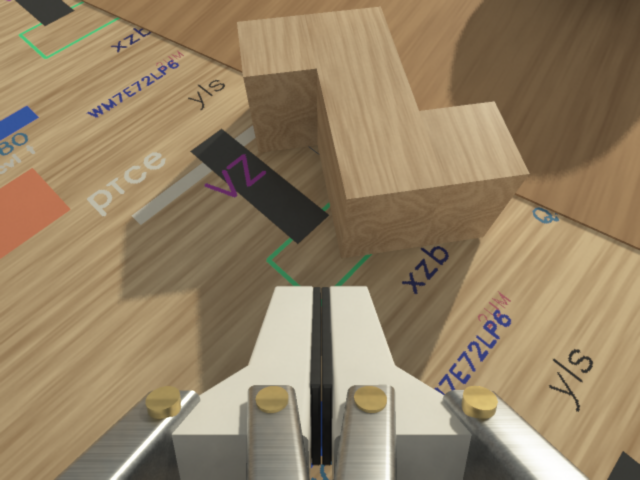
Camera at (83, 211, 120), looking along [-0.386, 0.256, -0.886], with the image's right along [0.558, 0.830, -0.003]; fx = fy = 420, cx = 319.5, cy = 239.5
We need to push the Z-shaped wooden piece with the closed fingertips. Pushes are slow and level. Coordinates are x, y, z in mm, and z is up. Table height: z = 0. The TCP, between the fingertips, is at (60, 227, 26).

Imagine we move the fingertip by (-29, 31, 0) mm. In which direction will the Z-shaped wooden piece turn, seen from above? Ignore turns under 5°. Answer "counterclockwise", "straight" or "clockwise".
straight

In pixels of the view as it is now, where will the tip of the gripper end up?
(354, 173)
